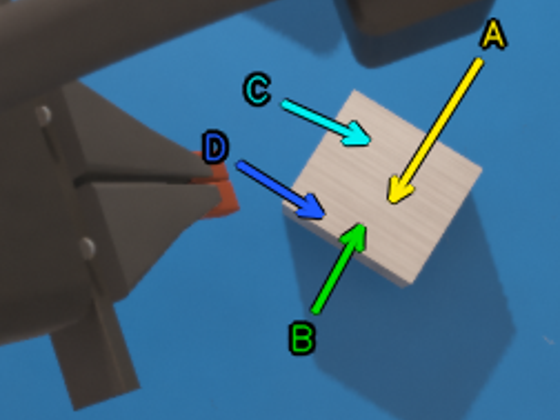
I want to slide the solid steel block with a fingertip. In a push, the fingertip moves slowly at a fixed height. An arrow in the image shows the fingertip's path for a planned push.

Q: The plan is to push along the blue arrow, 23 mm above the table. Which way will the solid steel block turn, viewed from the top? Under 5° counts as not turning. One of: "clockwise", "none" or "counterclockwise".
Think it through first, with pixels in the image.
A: The push goes from [240, 164] to [319, 214].
In the image, it goes mostly right.
The center of mass is at [378, 192]. Projected to the push's height, it's at [381, 188].
The push's line passes below the center of mass.
Pushing right, below the center of mass, turns it counterclockwise.
Answer: counterclockwise
